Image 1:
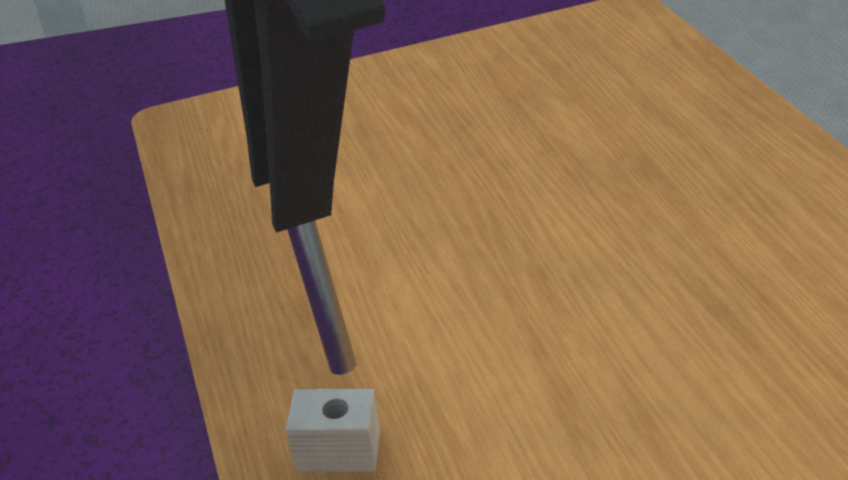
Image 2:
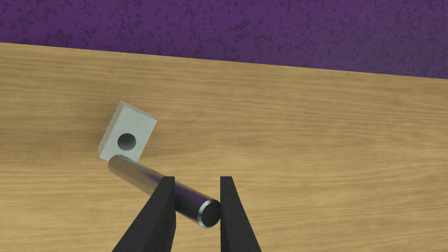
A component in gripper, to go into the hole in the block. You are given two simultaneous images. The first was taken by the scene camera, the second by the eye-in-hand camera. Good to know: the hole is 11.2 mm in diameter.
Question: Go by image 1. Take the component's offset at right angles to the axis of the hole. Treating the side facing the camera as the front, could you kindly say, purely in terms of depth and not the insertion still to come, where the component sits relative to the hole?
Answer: In front of it

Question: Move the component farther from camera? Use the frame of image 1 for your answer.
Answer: Yes

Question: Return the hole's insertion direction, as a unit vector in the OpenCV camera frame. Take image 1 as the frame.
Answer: [0.07, 0.77, 0.63]

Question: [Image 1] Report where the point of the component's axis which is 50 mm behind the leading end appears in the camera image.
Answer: (310, 255)

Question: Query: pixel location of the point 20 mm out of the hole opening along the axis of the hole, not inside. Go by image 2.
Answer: (130, 150)

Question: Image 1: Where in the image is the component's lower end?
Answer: (344, 368)

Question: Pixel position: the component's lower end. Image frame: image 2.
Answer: (117, 164)

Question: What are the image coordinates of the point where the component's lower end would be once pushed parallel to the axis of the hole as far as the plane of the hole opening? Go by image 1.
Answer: (352, 417)

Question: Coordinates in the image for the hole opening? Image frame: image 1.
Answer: (335, 408)

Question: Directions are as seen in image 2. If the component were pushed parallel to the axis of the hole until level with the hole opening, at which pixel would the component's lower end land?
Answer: (113, 150)

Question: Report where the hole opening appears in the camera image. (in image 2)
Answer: (126, 142)

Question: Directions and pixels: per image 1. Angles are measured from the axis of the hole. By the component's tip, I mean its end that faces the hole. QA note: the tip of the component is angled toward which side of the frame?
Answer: Right

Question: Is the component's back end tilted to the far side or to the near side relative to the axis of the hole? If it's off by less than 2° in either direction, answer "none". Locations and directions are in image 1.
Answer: far side

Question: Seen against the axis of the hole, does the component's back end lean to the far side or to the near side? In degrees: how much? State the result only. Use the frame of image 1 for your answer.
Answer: far side, 18°

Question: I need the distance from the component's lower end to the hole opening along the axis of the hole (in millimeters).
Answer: 29.0 mm

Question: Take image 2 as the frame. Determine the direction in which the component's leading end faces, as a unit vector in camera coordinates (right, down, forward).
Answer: [-0.61, -0.13, 0.78]
